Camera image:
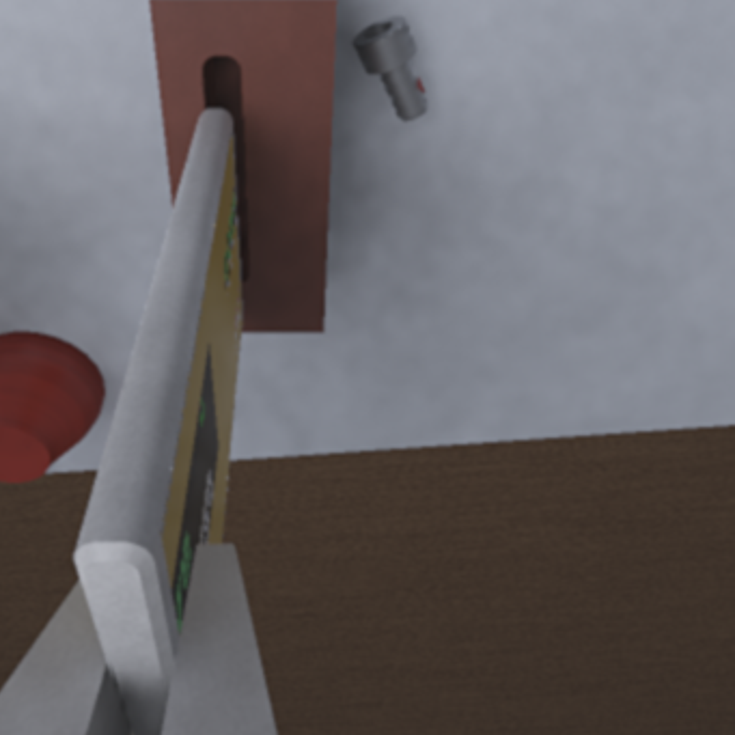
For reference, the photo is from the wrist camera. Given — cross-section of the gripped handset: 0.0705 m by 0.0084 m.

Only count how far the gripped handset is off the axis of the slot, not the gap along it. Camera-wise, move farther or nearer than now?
Nearer
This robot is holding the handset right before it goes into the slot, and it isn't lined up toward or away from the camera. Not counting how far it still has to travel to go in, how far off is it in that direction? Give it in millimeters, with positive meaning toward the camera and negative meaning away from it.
-9.6 mm
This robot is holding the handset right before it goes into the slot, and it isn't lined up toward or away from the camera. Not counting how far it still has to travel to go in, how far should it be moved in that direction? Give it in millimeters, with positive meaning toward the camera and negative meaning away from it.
+9.6 mm
